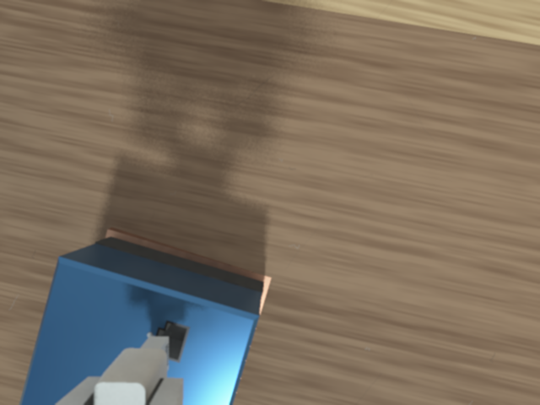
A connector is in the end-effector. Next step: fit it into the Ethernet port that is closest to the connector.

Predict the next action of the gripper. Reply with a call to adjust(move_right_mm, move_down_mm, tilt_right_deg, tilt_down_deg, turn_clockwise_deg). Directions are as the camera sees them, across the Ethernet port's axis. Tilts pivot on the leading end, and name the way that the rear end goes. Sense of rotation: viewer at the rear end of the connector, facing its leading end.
adjust(3.0, -1.0, 0, 0, 16)

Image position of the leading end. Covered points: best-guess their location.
[159, 352]

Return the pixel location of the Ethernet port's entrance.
[173, 341]

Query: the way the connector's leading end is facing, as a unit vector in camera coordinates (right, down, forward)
[0.01, -0.06, 1.00]

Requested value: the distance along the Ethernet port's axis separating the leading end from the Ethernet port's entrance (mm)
6.8 mm

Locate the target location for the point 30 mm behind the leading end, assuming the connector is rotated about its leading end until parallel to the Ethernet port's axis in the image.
[126, 402]

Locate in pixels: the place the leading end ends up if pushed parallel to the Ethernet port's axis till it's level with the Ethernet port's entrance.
[164, 344]
